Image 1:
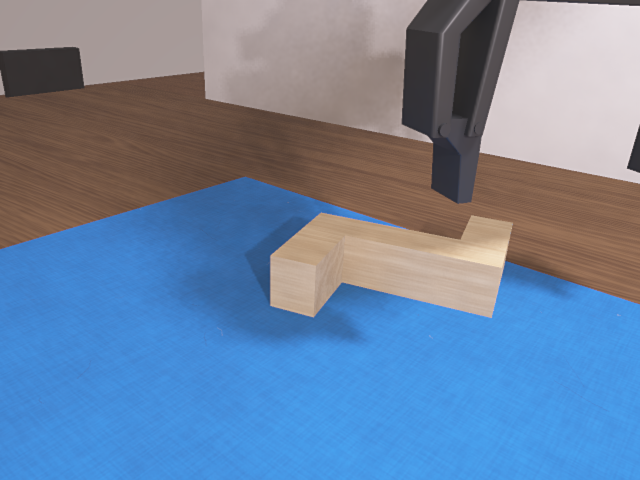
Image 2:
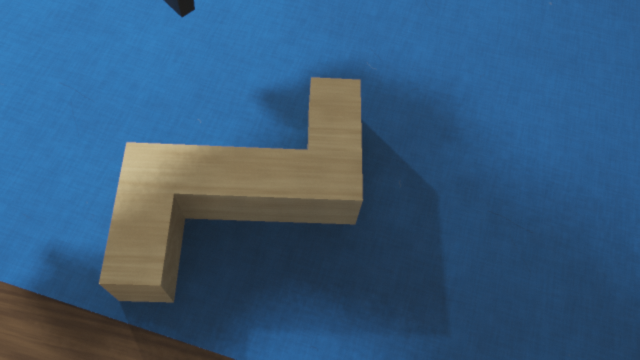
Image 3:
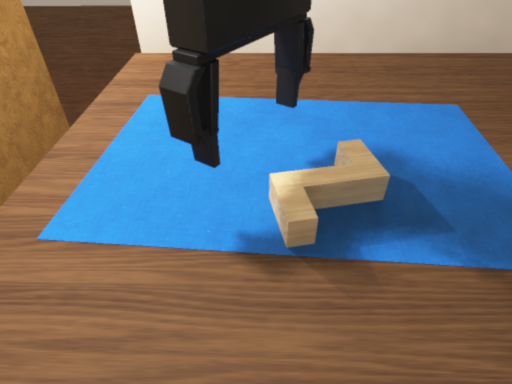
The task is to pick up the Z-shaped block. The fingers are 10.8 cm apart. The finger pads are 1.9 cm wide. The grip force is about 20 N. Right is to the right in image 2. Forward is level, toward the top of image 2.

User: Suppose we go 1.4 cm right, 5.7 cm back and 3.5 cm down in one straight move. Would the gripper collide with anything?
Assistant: No.
